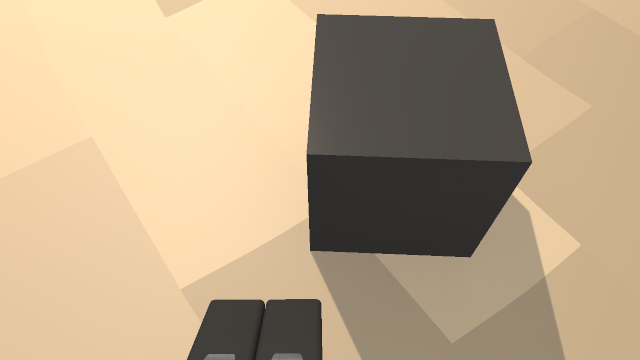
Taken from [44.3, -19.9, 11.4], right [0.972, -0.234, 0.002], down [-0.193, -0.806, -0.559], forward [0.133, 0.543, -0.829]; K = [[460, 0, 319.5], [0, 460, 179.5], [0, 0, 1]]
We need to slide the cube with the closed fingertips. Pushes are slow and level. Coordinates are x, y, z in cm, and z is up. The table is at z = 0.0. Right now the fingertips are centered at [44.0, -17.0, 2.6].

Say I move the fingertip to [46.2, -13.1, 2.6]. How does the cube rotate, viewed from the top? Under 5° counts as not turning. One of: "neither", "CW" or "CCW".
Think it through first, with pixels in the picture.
The push goes from [266, 315] to [328, 142].
In the picture, it goes mostly up.
The center of mass is at [397, 141]. Projected to the push's height, it's at [399, 129].
The push's line passes left of the center of mass.
Pushing up, left of the center of mass, turns it clockwise.
Answer: CW

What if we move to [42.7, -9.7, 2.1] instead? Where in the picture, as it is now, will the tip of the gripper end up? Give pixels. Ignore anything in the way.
[180, 82]

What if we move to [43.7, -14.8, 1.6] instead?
[242, 241]
